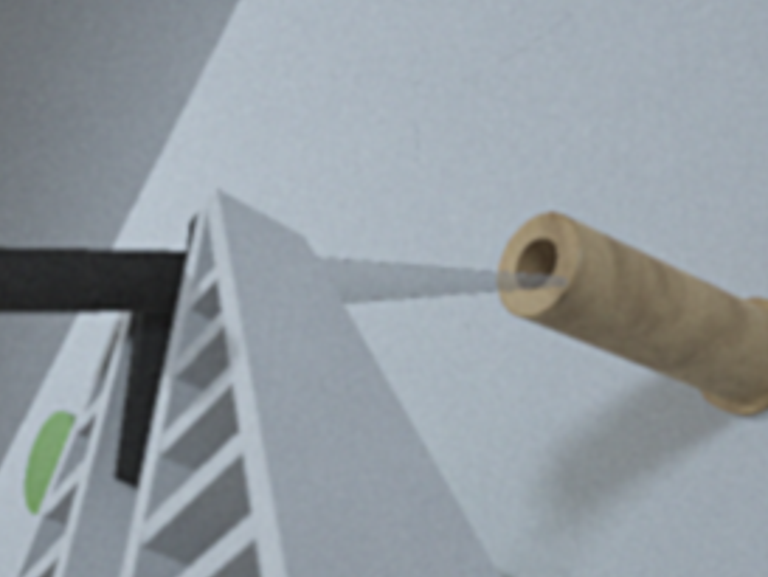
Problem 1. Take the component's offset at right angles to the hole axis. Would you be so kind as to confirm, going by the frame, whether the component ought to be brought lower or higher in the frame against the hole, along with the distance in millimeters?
Higher, 0.8 mm
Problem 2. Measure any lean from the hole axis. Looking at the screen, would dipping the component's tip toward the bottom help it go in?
Yes
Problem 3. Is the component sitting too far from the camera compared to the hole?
No
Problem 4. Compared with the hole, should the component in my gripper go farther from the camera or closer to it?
It should go farther from the camera.
